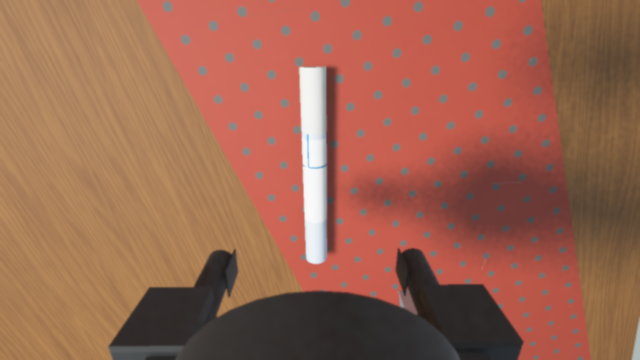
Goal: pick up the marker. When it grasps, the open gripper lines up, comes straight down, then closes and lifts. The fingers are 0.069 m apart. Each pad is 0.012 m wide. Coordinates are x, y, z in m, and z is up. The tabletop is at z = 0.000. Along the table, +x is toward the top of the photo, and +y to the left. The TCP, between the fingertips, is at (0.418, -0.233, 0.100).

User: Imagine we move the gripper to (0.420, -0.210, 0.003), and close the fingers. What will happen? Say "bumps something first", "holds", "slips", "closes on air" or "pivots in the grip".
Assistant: holds

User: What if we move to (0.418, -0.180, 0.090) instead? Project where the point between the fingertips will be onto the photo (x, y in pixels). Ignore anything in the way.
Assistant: (199, 247)

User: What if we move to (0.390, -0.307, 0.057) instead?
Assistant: (439, 253)

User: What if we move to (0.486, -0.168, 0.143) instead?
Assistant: (24, 129)

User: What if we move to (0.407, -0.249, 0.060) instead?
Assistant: (344, 231)
